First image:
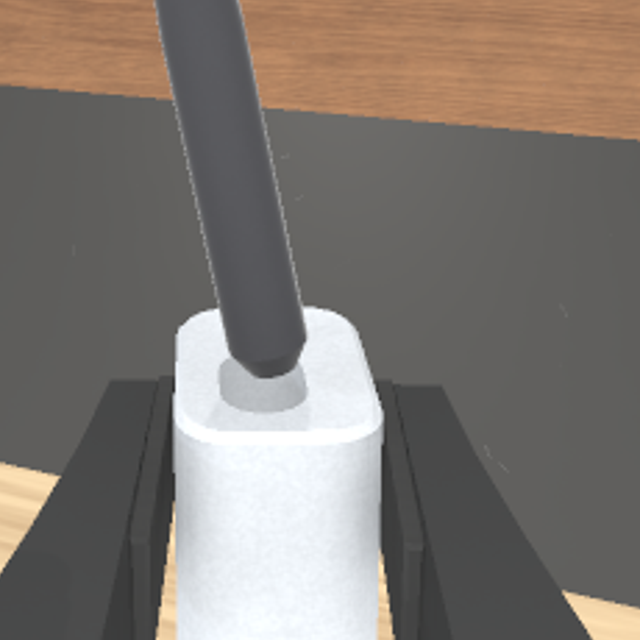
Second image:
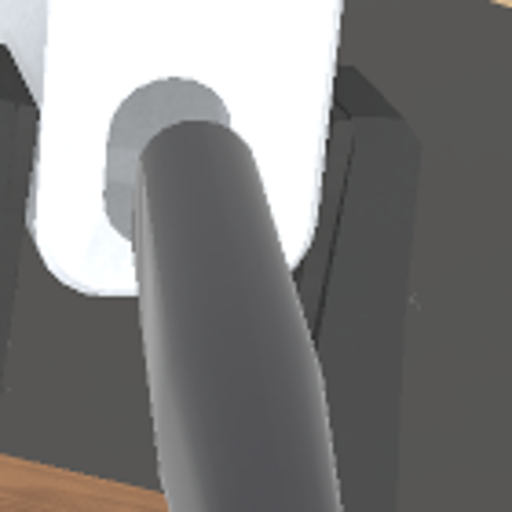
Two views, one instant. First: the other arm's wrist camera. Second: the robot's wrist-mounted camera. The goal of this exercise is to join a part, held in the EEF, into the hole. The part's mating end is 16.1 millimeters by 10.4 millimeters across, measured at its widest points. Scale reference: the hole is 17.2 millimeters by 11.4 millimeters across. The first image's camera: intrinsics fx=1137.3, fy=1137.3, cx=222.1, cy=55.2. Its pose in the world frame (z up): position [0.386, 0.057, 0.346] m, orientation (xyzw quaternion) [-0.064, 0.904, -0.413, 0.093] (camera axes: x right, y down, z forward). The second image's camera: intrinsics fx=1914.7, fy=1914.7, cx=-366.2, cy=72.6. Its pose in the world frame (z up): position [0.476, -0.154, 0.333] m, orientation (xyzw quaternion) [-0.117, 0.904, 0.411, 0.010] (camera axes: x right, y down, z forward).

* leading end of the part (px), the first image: (272, 360)
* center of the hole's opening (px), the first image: (262, 380)
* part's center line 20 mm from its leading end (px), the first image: (242, 217)
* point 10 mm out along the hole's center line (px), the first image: (262, 309)
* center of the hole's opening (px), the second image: (166, 164)
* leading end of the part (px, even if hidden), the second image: (189, 188)
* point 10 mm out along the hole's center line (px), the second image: (196, 207)
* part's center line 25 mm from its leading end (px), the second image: (213, 303)
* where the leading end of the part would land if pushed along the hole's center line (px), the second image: (180, 174)
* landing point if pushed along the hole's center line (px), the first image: (272, 384)
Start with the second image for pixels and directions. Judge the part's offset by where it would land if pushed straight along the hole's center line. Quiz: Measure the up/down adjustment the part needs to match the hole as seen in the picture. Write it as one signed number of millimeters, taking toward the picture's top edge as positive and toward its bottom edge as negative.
+1.1 mm
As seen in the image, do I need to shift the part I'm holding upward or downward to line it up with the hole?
upward
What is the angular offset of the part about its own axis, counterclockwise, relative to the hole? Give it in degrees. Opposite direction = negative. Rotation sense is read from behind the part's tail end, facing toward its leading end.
-0.6
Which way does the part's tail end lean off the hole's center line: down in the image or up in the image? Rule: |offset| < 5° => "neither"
neither
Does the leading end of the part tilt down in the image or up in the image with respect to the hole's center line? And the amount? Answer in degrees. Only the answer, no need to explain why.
1.1° down
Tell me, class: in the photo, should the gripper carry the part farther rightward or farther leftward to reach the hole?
It should carry it farther leftward.
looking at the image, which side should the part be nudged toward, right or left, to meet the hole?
left
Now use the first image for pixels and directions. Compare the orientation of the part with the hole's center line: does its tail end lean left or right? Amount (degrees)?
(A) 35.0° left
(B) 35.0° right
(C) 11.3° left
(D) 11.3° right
C
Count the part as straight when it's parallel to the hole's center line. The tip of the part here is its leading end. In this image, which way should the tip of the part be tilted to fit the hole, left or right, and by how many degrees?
Left, 11.3 degrees
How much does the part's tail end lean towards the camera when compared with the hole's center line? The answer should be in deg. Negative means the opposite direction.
-0.6
